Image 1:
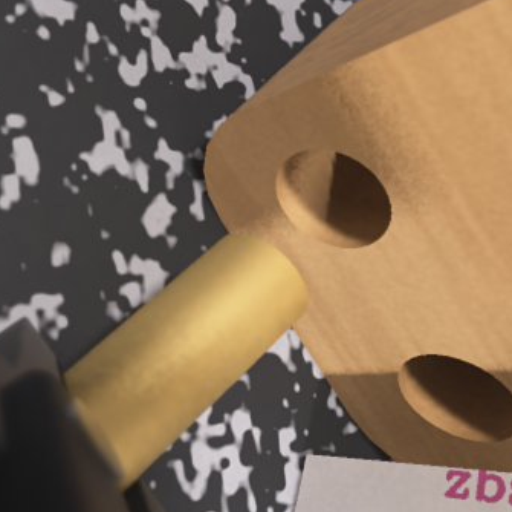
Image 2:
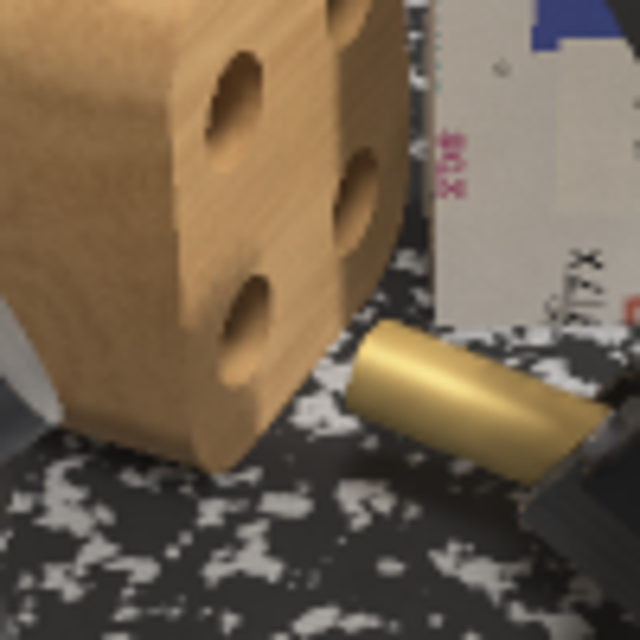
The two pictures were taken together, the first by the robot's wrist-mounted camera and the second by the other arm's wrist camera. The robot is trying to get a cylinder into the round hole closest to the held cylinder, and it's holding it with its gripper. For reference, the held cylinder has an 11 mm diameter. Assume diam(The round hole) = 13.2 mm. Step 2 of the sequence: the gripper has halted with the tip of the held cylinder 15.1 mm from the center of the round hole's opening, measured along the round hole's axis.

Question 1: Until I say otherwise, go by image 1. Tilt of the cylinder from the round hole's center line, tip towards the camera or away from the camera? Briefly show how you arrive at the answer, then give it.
Tip at (260, 277)
20 mm back along its center line: (125, 401)
If it were straight, that would be at (144, 409)
The difference has a component of 8.4 px away from the camera
At about 4.92 px/mm, that's 8.4 / 4.92 = 1.7 mm
Its rear end leans asin(1.7 / 20) = 5° that way, so its tip points towards the camera
Final answer: towards
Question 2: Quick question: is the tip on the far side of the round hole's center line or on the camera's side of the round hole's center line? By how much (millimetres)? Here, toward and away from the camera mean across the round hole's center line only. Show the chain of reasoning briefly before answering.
Image 1: tip at (260, 277), round hole at (330, 200)
Image 2: tip at (369, 366), round hole at (246, 331)
Let g be the gap along the axis, d the offset away from image 1's camera, and s the offset to the right in image 1
s ≈ -0.2 mm
In image 1 it looks 10.2 mm out along the axis: 0.68 g + 0.73 d = 10.2
In image 2 it looks 13.8 mm out along the axis: 0.92 g + 0.36 d + 0.15 s = 13.8
Solving: g = 15.1 mm, d = 0.0 mm
Final answer: 0.0 mm
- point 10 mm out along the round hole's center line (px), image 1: (286, 251)
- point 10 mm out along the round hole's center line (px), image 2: (327, 353)
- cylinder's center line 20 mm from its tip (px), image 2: (535, 433)
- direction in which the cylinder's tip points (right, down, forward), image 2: [-0.85, -0.35, 0.39]
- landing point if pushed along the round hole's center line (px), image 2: (245, 332)
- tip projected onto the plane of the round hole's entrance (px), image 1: (329, 198)
